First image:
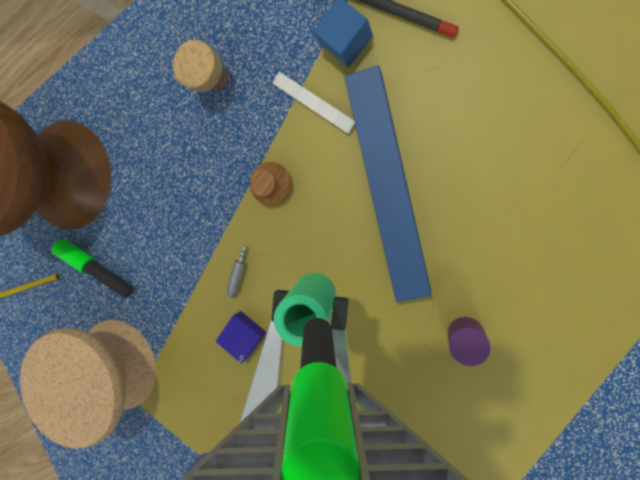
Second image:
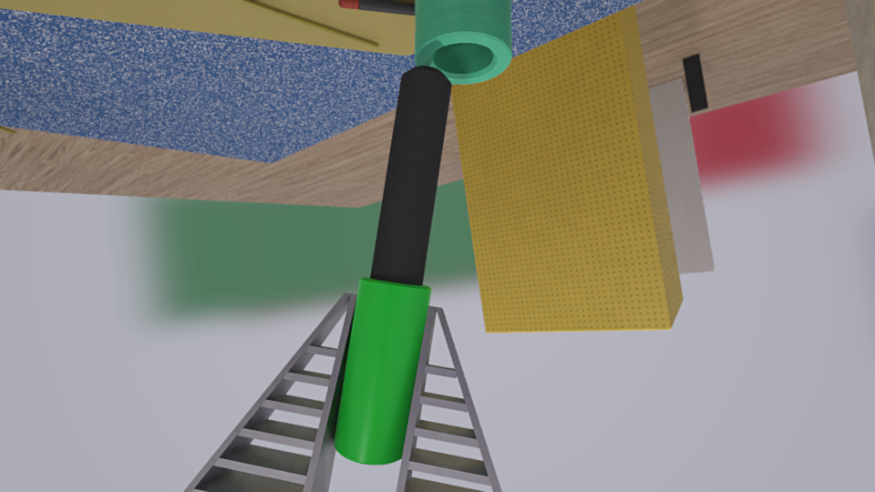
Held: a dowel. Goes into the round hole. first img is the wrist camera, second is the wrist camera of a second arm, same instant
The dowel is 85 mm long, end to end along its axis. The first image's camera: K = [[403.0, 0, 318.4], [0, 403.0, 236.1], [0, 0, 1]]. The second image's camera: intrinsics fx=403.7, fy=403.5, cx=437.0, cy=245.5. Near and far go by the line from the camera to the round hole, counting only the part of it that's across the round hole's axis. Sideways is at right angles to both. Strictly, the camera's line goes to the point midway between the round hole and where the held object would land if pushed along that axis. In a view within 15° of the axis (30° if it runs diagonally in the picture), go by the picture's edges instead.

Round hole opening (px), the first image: (299, 321)
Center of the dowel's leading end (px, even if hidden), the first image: (317, 330)
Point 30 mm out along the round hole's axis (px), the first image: (284, 349)
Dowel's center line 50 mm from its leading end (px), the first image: (318, 390)
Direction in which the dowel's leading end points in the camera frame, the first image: [-0.01, -0.12, 0.99]
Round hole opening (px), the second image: (462, 62)
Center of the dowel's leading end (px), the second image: (427, 74)
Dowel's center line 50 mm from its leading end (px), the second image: (395, 287)
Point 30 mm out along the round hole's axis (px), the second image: (463, 186)
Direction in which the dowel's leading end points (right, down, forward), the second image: [0.14, -0.99, 0.06]
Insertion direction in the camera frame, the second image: [0.00, -1.00, 0.08]
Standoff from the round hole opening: 4 mm
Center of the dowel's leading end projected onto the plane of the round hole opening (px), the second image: (427, 58)
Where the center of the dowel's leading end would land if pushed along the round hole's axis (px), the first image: (318, 327)
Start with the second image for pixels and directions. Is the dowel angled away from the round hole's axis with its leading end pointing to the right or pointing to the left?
Right
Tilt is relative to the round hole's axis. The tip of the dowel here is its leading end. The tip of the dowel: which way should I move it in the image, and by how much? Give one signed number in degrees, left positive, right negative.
8°
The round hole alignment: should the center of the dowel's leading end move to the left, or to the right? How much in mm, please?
Right, 8 mm
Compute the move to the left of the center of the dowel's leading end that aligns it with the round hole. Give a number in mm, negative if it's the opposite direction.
-8
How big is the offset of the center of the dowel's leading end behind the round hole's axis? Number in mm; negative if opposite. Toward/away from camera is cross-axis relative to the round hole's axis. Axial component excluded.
-2
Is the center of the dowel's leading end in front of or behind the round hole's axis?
In front
